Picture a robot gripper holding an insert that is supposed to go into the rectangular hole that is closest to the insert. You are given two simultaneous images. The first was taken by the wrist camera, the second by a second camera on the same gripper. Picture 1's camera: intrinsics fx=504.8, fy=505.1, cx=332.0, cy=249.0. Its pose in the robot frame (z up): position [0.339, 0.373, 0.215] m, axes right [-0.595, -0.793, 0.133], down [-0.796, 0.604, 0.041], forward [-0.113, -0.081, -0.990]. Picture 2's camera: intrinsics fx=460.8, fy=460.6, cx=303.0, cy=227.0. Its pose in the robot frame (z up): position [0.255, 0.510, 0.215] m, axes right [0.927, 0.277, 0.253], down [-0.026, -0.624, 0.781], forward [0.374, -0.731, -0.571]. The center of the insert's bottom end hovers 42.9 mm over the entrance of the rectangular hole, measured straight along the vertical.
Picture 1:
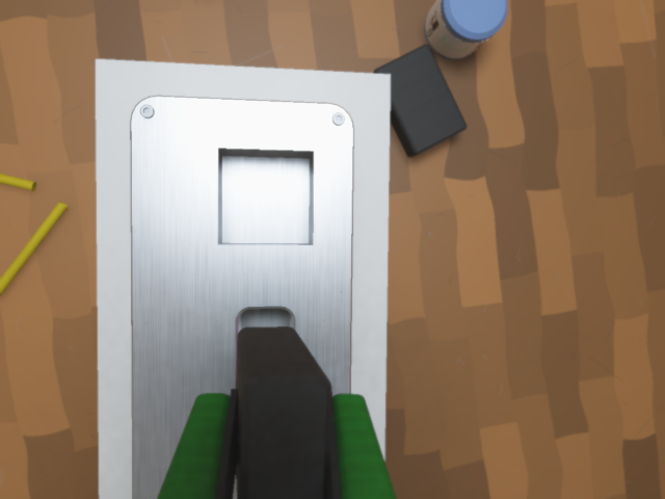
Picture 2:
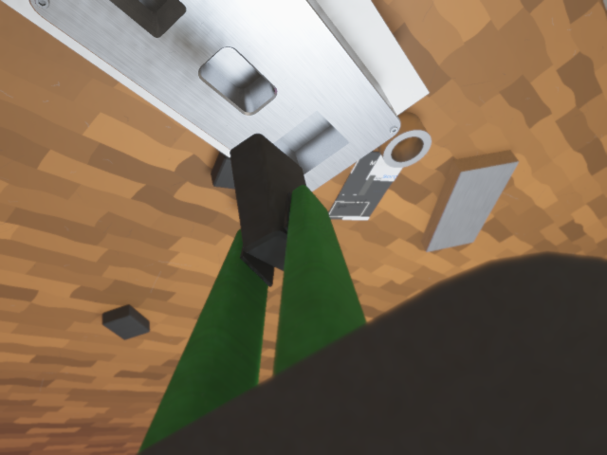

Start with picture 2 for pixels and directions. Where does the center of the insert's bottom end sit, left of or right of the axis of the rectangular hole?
Right
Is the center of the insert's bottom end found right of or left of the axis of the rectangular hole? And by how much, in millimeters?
Right, 2.1 mm
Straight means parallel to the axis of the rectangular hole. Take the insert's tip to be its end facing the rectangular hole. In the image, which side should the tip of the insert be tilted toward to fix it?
Left
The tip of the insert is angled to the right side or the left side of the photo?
It is angled to the right side.
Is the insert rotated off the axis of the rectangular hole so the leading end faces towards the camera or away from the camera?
Towards
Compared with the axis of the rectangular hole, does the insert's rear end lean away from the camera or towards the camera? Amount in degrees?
Away, 2 degrees
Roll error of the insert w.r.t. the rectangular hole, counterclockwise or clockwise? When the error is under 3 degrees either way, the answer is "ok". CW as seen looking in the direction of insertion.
ok
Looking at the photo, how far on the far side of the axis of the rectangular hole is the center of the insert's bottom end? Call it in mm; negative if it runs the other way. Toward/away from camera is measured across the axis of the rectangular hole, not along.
3.9
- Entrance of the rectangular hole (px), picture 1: (265, 358)
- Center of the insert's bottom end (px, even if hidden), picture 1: (265, 385)
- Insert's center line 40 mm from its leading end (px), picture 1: (284, 458)
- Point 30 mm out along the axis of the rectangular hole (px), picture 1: (265, 387)
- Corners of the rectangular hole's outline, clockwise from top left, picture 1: (238, 309), (292, 309), (291, 406), (238, 408)
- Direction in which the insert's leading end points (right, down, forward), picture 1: [-0.21, -0.04, 0.98]
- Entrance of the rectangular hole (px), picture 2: (239, 83)
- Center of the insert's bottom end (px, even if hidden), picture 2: (267, 159)
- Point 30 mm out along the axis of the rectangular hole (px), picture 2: (253, 130)
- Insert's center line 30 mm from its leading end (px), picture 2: (280, 224)
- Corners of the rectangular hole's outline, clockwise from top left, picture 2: (196, 73), (228, 44), (279, 93), (249, 116)
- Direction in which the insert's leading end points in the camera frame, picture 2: [-0.19, -0.82, 0.54]
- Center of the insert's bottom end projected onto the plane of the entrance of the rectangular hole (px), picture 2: (246, 89)
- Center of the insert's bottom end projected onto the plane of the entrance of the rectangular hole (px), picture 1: (265, 345)
